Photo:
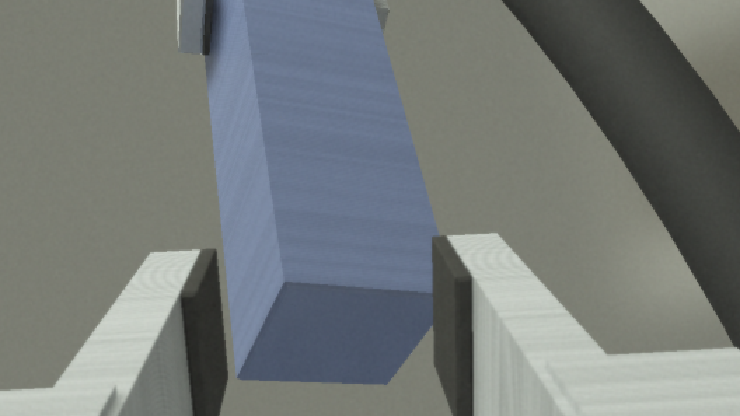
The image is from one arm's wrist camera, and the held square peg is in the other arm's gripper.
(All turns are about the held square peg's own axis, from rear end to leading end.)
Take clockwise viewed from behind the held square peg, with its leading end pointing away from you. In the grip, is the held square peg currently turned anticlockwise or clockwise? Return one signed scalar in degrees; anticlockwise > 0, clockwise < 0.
9
